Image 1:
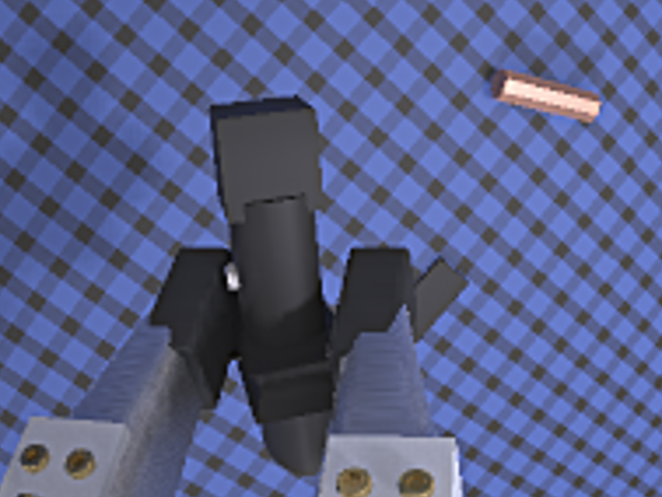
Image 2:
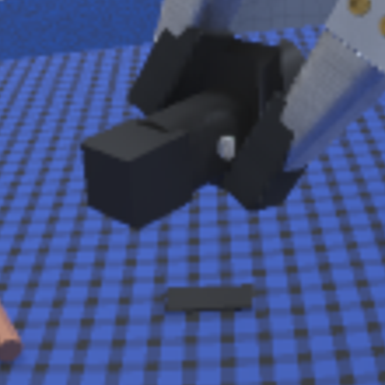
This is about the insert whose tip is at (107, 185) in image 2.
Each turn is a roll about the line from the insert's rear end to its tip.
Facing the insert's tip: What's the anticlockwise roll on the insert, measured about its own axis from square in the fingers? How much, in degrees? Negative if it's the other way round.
26

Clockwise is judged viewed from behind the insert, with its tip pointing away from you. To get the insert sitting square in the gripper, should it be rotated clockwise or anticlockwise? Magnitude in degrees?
anticlockwise, 26°
